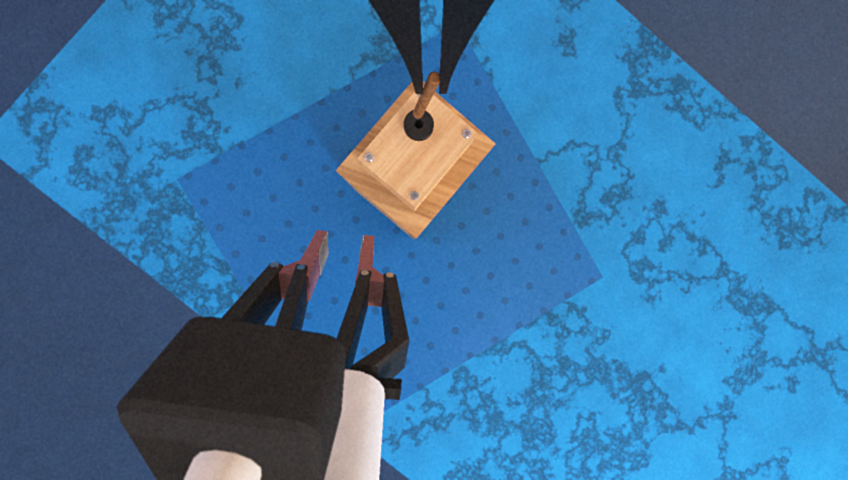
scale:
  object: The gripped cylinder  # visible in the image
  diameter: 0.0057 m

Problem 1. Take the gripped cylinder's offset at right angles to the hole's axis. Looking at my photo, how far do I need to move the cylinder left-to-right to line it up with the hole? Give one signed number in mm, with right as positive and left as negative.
+1.3 mm
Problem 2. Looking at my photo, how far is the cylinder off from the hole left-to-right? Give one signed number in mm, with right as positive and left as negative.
-1.3 mm
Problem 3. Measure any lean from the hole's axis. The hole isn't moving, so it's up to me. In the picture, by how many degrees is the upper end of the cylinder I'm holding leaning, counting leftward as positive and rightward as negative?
-7°
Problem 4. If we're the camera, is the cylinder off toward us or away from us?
toward us
